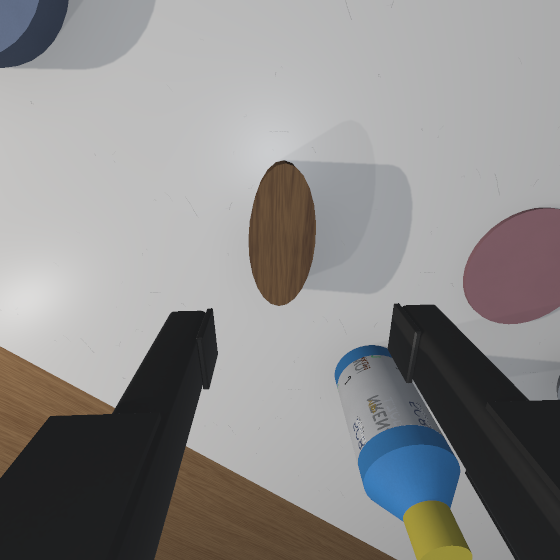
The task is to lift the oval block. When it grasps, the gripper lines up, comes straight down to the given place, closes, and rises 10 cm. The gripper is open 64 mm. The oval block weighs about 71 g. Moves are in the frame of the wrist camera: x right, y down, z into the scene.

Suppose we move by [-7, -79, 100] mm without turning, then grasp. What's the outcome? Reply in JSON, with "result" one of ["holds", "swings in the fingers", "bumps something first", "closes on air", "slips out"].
{"result": "holds"}

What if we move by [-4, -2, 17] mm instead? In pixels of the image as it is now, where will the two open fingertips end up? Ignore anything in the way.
[214, 320] and [366, 316]

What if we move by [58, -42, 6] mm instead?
[369, 218] and [534, 214]
